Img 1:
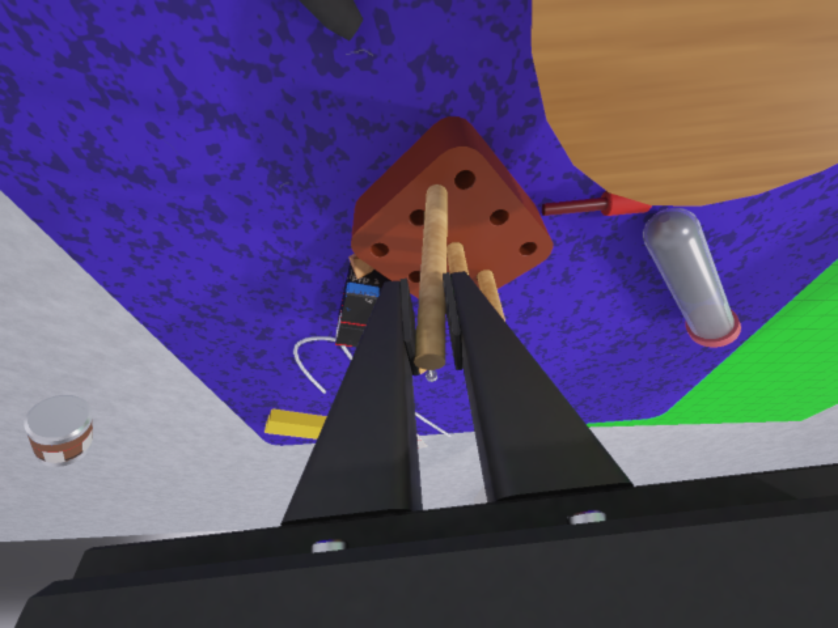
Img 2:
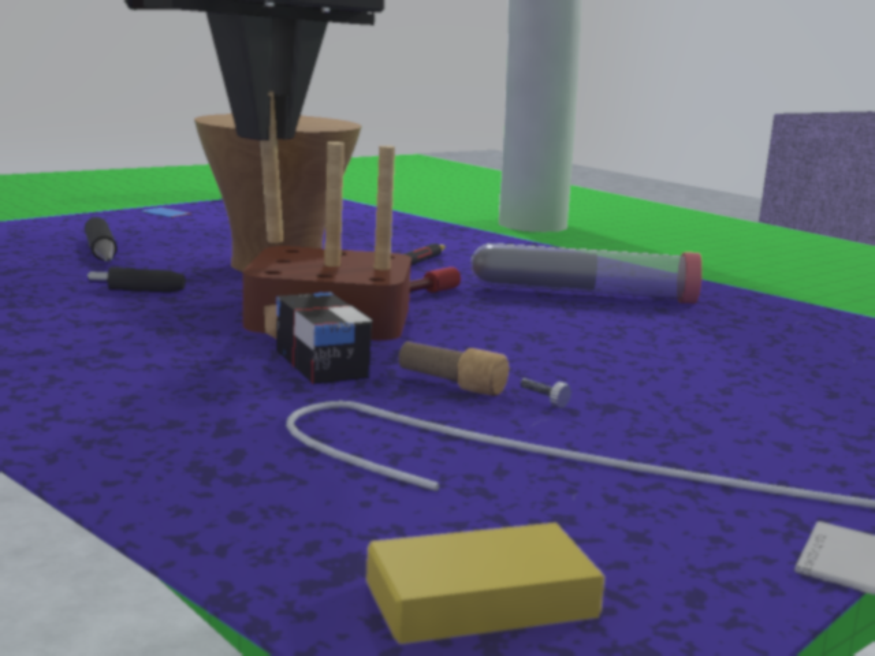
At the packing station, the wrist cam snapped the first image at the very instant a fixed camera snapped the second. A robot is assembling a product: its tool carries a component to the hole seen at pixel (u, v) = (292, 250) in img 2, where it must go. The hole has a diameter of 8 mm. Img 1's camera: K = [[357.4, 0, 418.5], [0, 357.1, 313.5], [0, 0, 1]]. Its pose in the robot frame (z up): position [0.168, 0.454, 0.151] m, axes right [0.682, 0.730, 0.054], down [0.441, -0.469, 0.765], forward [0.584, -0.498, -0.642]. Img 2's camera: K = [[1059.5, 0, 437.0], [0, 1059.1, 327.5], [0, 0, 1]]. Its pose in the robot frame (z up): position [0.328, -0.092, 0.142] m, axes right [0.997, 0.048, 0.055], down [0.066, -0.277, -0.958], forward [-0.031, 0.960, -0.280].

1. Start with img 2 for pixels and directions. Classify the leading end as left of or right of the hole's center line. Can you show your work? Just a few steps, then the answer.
Leading end at x=275, y=240, hole at x=292, y=250
Gap along the axis ≈ 6.7 mm
Pushed straight in, it lands at x=275, y=253
Its miss has a component of 16.6 px left
Scale that way ≈ 2.04 px/mm
Offset = 16.6 / 2.04 = 8.1 mm
So: left
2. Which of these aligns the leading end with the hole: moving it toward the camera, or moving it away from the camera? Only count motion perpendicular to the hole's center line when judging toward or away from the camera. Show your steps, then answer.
Img 2: leading end at x=275, y=240, hole at x=292, y=250
Img 1: leading end at x=436, y=194, hole at x=464, y=180
Let g be the gap along the axis, d the offset away from img 2's camera, and s the offset to the right in img 2
s ≈ -8.2 mm
In img 2 it looks 4.9 mm out along the axis: 0.98 g + 0.22 d = 4.9
In img 1 it looks -10.9 mm across the axis (right is positive): 0.82 d + 0.57 s = -10.9
Solving: g = 6.7 mm, d = -7.6 mm
So: away
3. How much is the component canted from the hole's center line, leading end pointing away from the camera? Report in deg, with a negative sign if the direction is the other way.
4
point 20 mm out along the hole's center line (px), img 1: x=472, y=211
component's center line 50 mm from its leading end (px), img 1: x=432, y=294
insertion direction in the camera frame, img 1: [-0.05, -0.77, 0.64]
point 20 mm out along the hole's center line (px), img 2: x=292, y=211
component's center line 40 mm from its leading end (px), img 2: x=269, y=159
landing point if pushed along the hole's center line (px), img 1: x=435, y=184
